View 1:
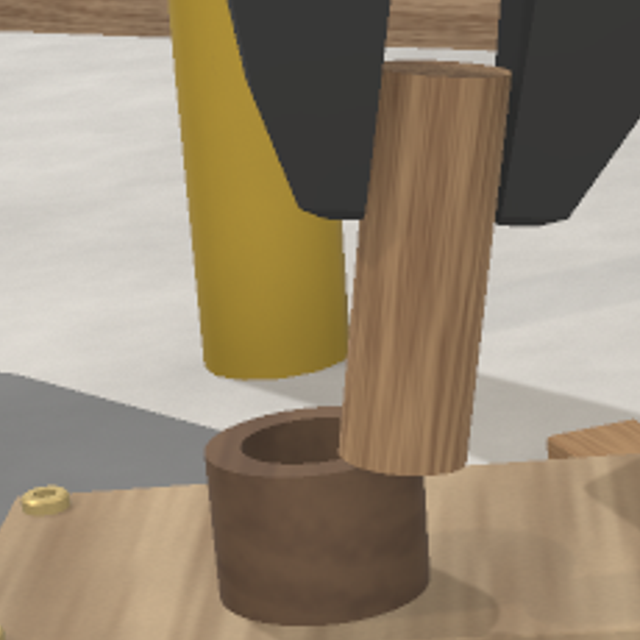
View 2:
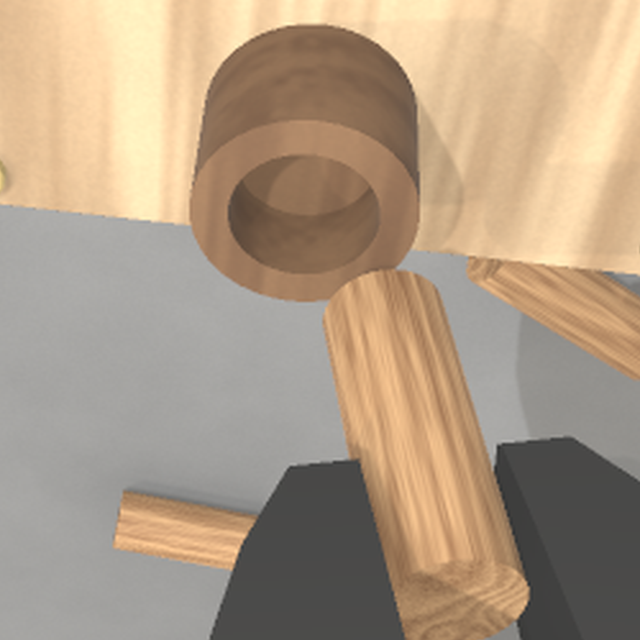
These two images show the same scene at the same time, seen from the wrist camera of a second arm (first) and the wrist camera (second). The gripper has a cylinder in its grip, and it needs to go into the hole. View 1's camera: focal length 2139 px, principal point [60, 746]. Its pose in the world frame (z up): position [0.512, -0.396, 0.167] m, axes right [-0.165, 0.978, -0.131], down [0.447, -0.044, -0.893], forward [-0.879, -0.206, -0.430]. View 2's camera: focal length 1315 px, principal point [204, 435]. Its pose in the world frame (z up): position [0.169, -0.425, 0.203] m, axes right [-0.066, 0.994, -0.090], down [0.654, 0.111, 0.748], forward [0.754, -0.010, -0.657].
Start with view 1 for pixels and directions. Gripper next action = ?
Tilt the cylinder's tail end 9° to the left and 2° nearer to the camera, pivoting on its tip. Shift the cylinder 10.3 mm to the left and 13.3 mm further from the camera. Then guide it straight in.
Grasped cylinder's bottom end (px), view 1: [402, 457]
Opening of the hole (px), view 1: [312, 440]
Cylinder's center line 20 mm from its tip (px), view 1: [420, 281]
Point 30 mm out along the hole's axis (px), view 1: [290, 189]
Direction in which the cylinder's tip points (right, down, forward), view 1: [-0.03, 0.91, 0.41]
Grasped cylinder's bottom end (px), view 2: [382, 316]
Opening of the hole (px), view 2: [303, 216]
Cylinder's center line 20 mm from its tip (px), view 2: [413, 437]
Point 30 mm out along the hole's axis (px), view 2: [291, 412]
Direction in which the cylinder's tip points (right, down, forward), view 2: [-0.07, -0.72, 0.69]
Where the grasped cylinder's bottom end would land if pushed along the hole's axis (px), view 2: [382, 308]
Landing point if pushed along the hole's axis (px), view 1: [403, 468]

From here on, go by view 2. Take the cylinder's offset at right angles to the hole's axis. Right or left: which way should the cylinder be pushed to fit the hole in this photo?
It should be pushed to the left.

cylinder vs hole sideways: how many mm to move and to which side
9.5 mm, left
